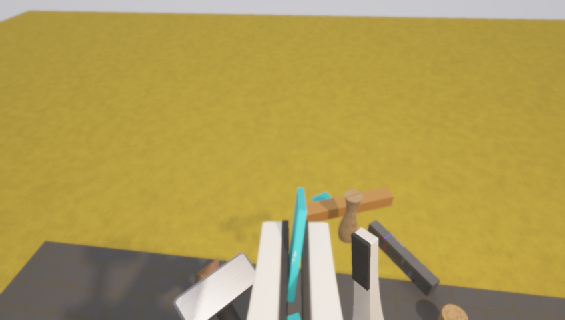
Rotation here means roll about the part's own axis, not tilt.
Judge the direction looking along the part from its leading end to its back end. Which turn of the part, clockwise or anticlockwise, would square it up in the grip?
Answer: Clockwise
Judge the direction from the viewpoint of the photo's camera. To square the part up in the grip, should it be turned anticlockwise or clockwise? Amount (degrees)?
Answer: 7 deg anticlockwise
